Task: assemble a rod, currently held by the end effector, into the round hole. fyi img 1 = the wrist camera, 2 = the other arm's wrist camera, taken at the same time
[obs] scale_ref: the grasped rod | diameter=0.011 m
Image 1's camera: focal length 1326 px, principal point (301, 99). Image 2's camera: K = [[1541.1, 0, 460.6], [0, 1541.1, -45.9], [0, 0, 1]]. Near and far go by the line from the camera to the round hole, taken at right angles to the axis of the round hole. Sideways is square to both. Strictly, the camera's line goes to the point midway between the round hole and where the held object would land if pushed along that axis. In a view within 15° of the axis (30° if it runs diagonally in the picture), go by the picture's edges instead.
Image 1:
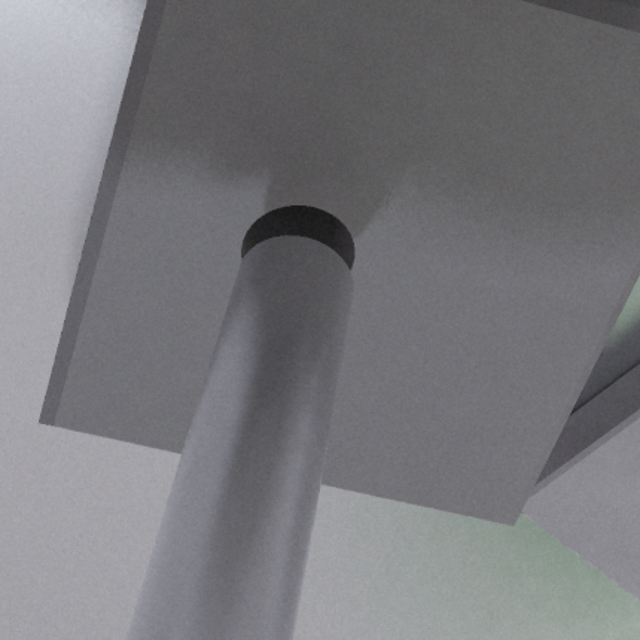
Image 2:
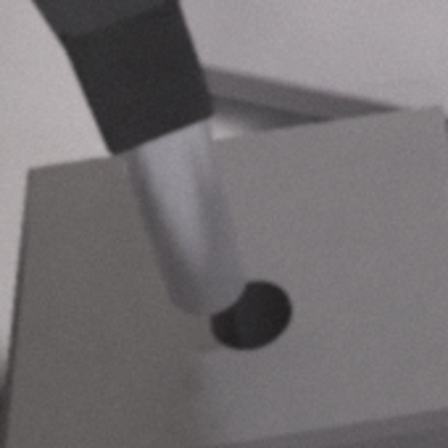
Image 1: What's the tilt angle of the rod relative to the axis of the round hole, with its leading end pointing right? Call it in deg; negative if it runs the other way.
8

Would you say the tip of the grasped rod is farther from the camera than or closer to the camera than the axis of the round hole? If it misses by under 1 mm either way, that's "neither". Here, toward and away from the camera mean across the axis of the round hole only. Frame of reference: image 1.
closer

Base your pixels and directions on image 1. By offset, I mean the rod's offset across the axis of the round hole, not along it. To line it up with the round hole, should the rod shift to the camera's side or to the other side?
the other side

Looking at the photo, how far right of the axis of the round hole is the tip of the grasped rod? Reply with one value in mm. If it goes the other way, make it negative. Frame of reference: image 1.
-0.3
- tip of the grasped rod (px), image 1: (295, 284)
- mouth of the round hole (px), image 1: (298, 253)
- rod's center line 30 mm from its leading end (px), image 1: (237, 525)
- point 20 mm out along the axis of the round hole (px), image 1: (298, 381)
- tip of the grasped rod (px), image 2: (206, 278)
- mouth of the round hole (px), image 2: (251, 314)
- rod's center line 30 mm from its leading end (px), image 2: (168, 153)
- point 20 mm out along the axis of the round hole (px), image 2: (224, 225)
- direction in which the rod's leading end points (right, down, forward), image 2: [0.02, 0.65, 0.76]
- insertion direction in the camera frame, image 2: [0.08, 0.74, 0.67]
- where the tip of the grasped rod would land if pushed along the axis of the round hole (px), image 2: (222, 328)
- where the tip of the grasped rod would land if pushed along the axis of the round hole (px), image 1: (295, 217)

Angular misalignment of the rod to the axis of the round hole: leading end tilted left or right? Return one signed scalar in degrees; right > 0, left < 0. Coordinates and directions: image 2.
-1

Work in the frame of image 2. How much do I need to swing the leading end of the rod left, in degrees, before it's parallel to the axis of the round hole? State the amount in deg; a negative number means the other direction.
-1
